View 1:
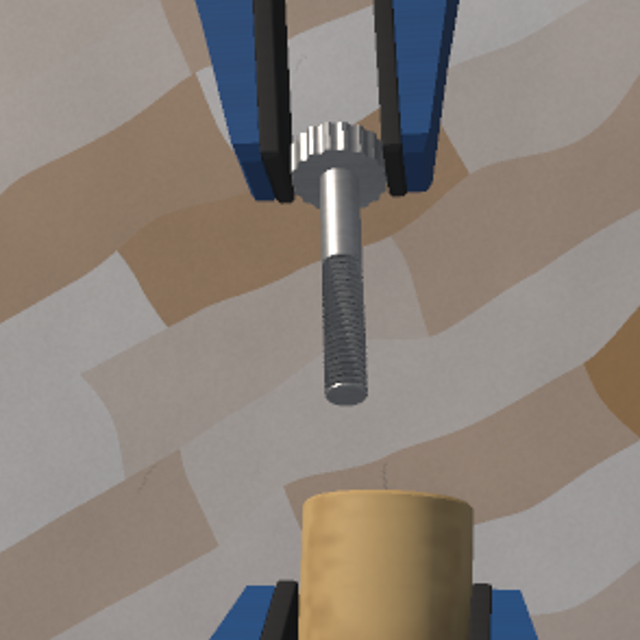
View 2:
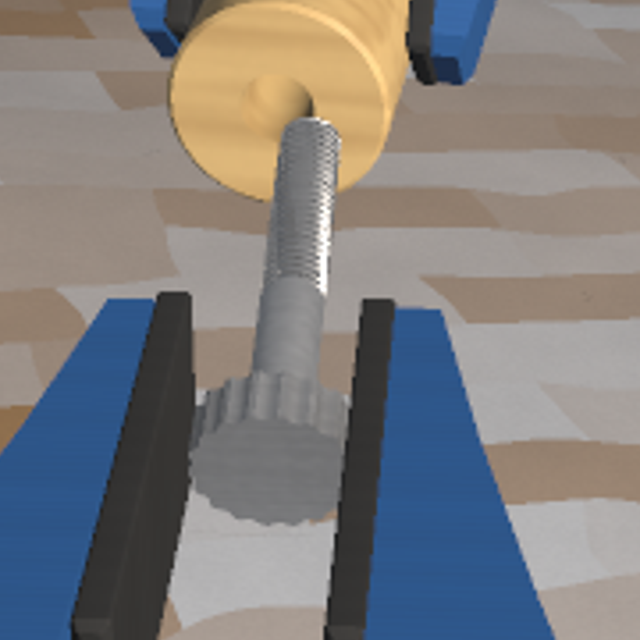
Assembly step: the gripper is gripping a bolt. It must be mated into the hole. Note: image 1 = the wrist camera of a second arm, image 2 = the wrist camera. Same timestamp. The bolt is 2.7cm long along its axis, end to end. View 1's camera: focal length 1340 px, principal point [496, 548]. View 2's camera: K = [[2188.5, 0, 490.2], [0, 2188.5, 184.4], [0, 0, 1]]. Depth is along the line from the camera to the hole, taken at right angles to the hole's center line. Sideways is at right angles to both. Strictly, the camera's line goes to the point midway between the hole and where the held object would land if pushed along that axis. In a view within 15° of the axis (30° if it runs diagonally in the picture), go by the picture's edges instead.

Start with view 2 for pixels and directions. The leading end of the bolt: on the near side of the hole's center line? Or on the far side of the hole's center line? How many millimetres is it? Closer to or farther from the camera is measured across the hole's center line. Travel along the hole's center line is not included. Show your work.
View 2: tip at [311, 138], hole at [277, 108]
View 1: tip at [346, 396], hole at [388, 504]
Let g be the gap along the axis, d the offset away from view 2's camera, and s the offset to the right in view 2
s ≈ 2.8 mm
In view 2 it looks 1.0 mm out along the axis: 0.48 g + 0.88 d - 0.02 s = 1.0
In view 1 it looks 9.7 mm out along the axis: 0.99 g - 0.16 d - 0.07 s = 9.7
Solving: g = 9.4 mm, d = -3.9 mm
Final answer: 3.9 mm to the near side
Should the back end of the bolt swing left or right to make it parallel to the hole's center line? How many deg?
10° left
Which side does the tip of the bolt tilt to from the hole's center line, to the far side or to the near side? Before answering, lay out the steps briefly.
If it were straight, the bolt would be seen about 29° from end-on
It's seen about 43° from end-on
Its back end leans 43 - 29 = 14° to the far side, so its tip points to the near side
Final answer: near side
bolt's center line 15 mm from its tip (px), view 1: [341, 259]
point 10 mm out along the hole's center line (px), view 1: [392, 398]
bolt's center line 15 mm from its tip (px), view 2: [291, 308]
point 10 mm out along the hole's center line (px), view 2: [249, 175]
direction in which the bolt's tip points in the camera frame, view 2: [0.02, -0.69, 0.72]
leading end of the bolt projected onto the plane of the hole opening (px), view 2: [334, 75]
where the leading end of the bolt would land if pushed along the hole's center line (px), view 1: [342, 498]
